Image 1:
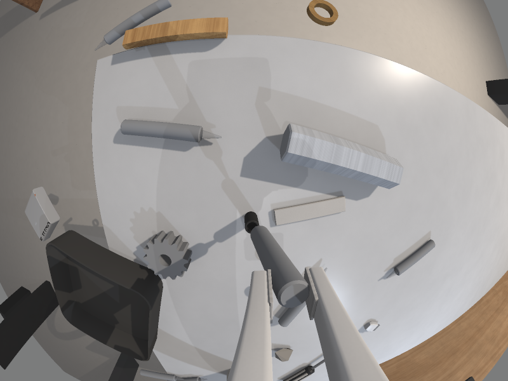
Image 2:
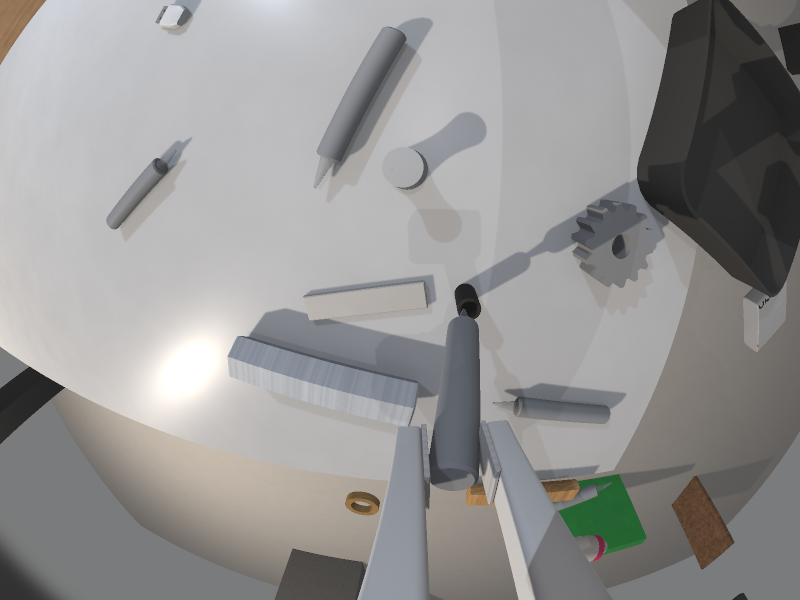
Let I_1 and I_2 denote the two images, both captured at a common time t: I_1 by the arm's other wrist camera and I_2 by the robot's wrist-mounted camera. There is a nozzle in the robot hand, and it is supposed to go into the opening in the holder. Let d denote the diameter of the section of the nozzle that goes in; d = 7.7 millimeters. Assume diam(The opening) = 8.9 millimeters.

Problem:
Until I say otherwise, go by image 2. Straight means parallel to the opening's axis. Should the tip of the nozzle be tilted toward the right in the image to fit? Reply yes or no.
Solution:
no

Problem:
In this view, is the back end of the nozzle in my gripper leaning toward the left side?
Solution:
Yes

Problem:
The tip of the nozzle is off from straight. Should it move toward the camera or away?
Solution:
away

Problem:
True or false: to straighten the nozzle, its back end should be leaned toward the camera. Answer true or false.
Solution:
true

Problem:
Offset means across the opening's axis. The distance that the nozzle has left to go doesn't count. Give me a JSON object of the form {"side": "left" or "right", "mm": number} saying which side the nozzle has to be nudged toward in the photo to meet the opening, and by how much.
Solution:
{"side": "right", "mm": 3}

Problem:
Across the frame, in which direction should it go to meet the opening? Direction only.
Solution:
right

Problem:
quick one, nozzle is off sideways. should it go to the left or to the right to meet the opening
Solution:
to the right
